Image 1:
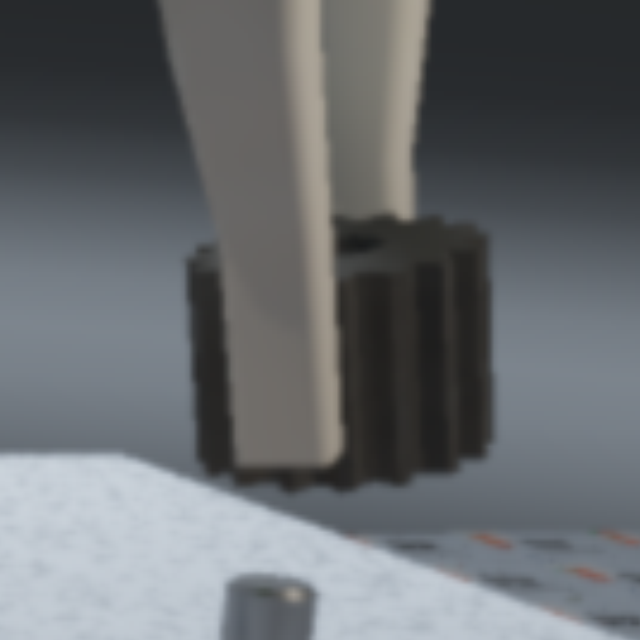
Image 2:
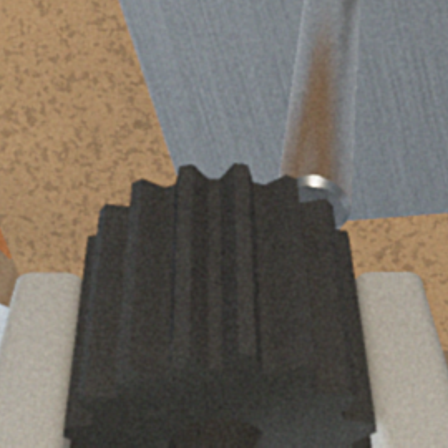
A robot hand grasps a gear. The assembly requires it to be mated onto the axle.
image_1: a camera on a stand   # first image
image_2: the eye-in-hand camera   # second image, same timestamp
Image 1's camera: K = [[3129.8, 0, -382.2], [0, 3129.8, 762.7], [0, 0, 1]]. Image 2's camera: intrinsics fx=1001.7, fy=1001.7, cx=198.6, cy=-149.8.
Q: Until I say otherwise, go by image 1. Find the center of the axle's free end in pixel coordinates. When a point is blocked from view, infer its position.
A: (273, 581)
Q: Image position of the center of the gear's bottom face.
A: (344, 451)
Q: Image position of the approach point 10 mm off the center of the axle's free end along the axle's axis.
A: (284, 491)
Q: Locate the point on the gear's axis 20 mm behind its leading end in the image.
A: (336, 274)
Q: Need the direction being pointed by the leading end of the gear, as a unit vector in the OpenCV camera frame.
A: [0.12, 0.93, 0.35]
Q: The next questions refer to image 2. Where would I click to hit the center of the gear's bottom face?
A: (218, 254)
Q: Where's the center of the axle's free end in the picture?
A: (312, 210)
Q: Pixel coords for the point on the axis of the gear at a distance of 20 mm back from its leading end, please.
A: (219, 417)
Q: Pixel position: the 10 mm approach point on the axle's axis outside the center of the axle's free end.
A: (307, 267)
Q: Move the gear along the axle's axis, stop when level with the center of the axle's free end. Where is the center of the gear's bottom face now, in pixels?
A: (233, 178)
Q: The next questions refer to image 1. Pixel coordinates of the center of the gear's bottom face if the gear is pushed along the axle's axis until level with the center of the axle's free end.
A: (329, 570)
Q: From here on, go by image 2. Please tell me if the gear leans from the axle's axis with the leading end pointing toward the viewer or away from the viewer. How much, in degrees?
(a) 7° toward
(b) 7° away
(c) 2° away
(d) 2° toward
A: a
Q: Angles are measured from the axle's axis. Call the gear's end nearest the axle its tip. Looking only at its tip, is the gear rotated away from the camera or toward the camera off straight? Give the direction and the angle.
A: Toward the camera, 7°
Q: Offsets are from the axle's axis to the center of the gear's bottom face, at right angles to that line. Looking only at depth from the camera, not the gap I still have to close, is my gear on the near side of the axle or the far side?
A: It's on the near side.
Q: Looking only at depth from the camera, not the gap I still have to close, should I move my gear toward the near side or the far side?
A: Toward the far side.
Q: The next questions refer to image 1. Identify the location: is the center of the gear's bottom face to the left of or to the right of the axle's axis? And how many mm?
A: right, 6 mm
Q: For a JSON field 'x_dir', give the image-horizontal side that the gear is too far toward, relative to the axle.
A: right
